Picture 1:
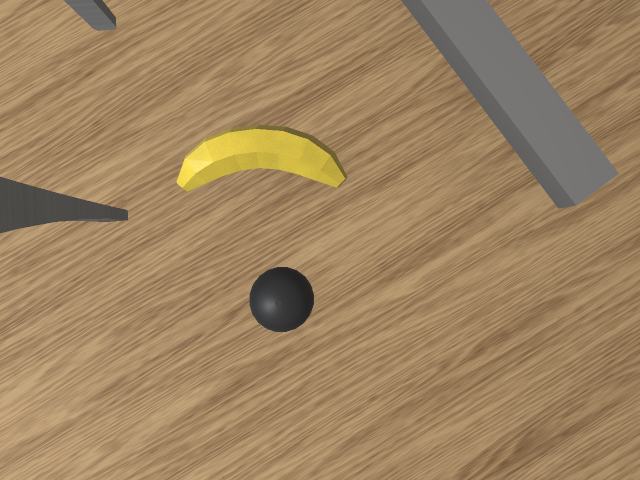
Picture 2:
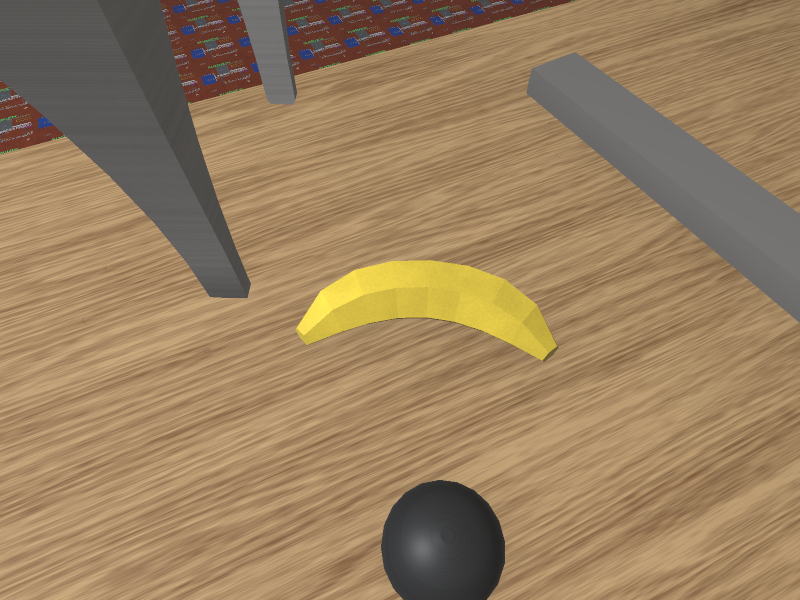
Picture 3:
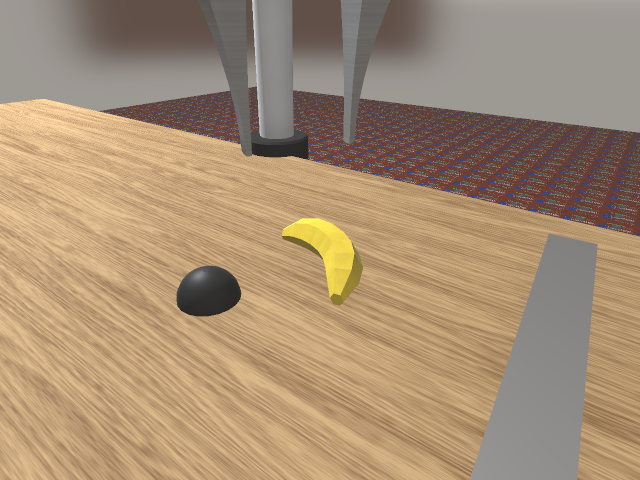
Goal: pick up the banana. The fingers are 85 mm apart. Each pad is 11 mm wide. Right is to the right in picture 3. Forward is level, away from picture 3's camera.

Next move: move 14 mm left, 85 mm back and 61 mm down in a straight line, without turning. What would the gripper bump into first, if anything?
The banana
